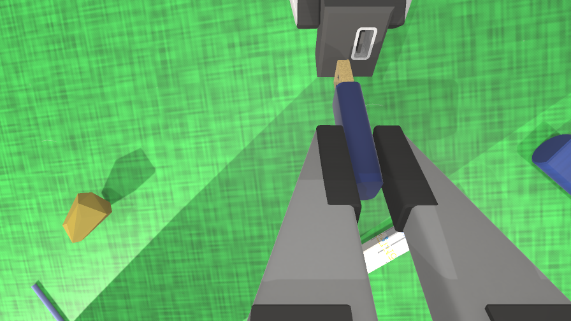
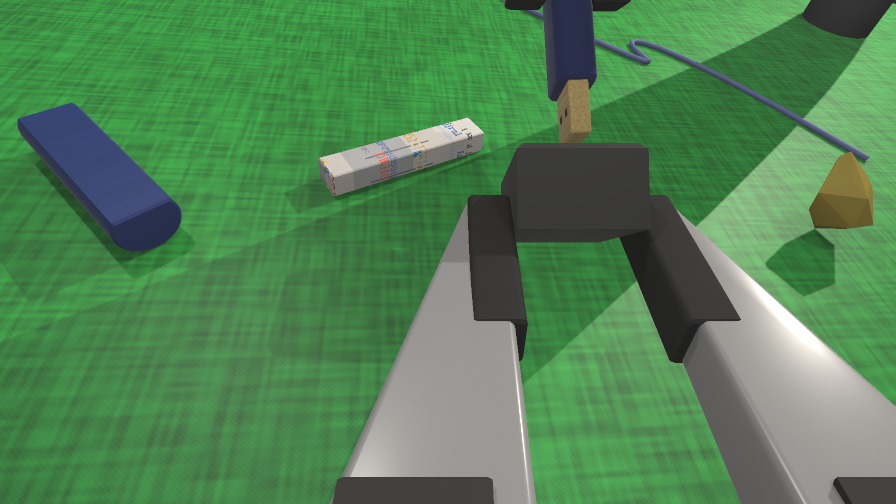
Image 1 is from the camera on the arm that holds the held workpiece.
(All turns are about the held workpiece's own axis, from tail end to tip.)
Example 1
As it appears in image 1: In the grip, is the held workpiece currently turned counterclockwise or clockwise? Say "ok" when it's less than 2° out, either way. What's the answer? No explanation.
ok
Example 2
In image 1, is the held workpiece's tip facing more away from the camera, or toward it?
Away
